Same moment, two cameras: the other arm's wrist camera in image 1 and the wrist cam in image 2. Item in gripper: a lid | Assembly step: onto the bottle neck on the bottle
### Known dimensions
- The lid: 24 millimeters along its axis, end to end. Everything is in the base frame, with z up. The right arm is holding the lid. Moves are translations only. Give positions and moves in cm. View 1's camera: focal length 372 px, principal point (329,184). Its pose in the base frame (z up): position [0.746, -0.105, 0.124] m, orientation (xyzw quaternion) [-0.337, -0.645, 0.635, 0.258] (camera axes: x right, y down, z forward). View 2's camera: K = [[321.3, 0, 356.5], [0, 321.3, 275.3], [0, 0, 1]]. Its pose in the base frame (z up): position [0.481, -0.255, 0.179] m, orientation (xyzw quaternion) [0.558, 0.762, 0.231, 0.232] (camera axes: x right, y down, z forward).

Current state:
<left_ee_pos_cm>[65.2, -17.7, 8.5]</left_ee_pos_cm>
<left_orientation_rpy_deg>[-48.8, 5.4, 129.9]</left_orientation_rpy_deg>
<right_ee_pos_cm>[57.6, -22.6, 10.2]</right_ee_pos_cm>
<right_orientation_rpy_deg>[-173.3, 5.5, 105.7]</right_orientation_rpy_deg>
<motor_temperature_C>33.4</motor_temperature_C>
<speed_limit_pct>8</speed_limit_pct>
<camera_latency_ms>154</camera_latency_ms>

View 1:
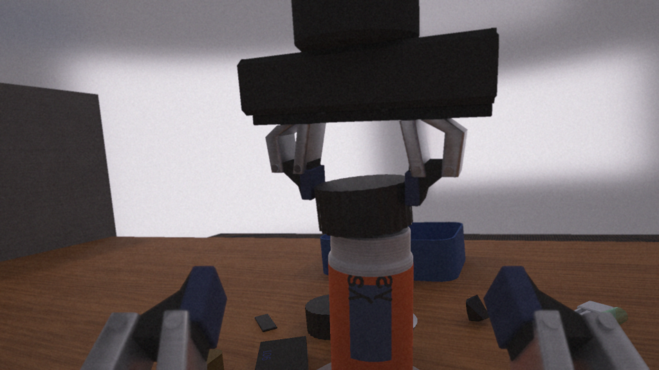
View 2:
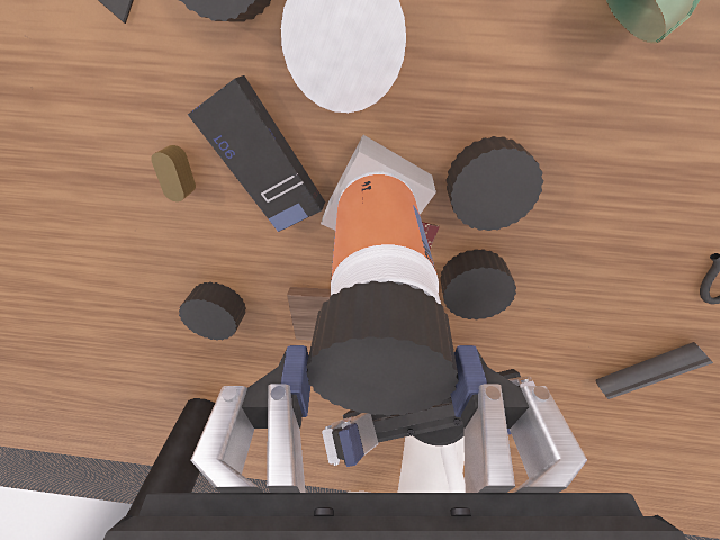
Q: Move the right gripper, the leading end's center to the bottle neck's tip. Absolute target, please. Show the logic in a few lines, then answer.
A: Now at [57.6, -22.6, 10.2]
Move by [-0.2, 0.1, -0.3]
x: 57.6 - 0.2 = 57.4
y: -22.6 + 0.1 = -22.5
z: 10.2 - 0.3 = 9.9
So: [57.4, -22.5, 9.9]
